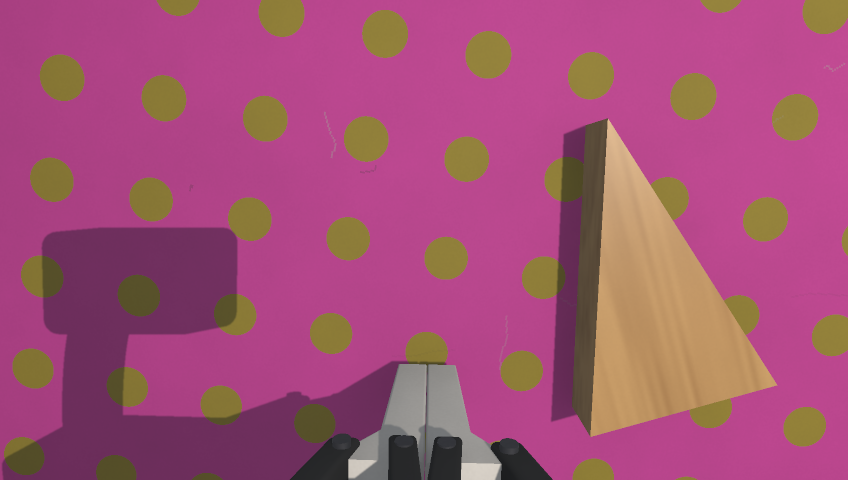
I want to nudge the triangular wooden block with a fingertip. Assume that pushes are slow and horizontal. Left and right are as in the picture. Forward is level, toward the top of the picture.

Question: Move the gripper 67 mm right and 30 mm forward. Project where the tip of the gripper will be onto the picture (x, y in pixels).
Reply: [626, 307]

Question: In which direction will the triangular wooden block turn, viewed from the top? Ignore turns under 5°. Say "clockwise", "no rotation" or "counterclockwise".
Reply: no rotation

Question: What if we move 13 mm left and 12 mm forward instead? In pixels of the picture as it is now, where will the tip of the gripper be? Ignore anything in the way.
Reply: [388, 358]

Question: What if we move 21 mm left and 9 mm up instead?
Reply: [361, 403]

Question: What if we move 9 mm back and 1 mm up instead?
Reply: [426, 416]
